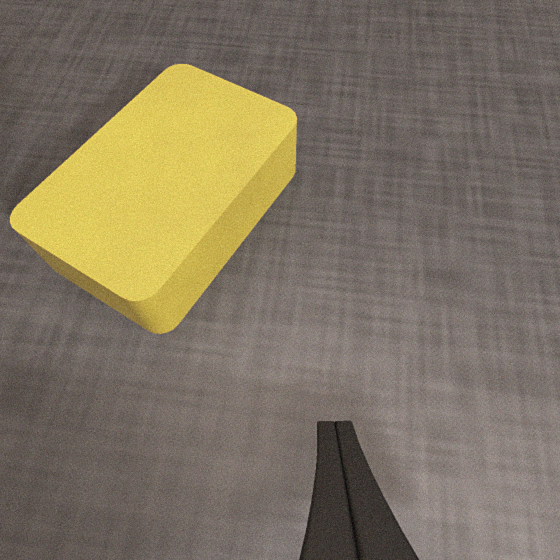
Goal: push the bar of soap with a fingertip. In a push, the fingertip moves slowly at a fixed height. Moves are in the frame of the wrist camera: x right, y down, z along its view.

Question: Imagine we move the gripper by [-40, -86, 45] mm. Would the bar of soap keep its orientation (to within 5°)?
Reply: No

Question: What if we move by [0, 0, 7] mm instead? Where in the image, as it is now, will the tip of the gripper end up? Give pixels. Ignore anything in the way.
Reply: [331, 420]
